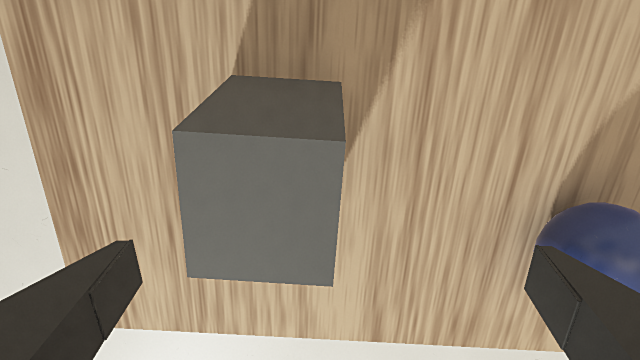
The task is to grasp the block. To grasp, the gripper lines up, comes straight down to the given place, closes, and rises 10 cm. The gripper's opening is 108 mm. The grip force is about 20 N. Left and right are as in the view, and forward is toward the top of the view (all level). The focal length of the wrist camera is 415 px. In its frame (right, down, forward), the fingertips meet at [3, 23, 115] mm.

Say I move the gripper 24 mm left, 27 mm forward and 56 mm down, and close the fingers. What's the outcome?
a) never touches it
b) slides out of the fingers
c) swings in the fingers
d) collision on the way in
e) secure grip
e

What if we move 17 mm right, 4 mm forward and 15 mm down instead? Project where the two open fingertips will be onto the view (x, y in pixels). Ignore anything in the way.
[212, 223] and [569, 227]

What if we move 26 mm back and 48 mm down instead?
[199, 240] and [464, 244]

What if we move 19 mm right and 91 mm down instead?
[257, 145] and [487, 146]
